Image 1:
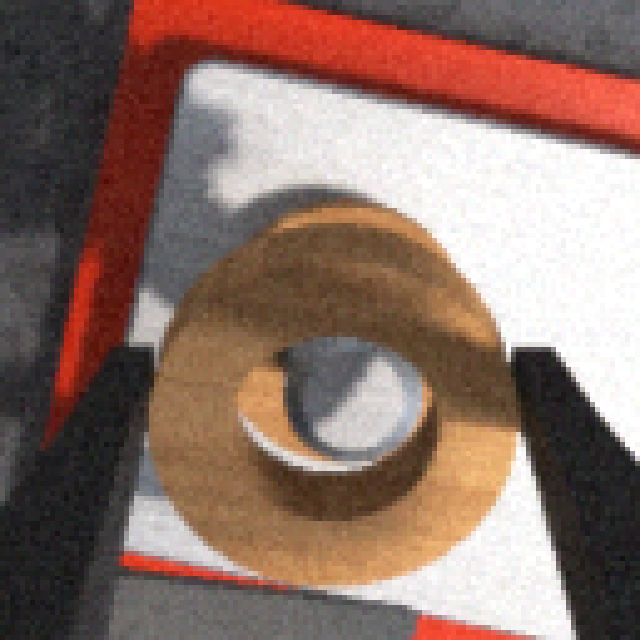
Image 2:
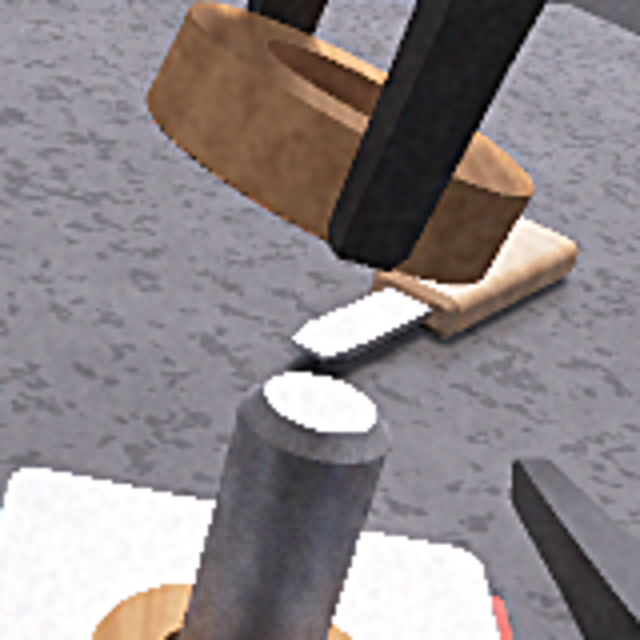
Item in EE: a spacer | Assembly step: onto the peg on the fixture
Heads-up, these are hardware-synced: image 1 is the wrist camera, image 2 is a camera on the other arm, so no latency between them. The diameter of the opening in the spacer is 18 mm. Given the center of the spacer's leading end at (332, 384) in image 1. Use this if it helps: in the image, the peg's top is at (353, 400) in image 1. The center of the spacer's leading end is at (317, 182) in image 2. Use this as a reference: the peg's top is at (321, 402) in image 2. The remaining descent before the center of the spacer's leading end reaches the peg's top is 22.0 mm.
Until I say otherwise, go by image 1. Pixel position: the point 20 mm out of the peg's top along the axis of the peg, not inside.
(358, 452)
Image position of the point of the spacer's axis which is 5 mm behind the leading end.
(333, 411)
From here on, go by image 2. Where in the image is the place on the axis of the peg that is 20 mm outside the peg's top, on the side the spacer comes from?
(377, 202)
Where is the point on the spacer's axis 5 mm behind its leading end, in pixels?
(345, 130)
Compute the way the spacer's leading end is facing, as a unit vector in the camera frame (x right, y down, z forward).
[-0.43, 0.82, 0.38]
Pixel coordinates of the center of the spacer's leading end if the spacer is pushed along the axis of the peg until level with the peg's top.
(257, 410)
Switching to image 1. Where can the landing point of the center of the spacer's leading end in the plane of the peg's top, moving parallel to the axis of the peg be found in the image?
(329, 336)
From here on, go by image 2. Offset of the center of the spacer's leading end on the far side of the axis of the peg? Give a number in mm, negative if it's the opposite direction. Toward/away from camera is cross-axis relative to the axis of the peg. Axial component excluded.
-4.8
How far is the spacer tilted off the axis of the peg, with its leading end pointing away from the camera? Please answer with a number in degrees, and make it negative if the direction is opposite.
-6
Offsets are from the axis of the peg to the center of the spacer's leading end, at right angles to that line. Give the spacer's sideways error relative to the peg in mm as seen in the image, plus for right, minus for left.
-5.4 mm
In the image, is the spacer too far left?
Yes
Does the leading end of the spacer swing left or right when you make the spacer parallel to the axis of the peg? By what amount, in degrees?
13° right
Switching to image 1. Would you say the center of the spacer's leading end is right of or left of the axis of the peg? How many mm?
2.5 mm left
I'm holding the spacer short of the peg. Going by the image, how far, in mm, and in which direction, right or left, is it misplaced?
2.5 mm, left
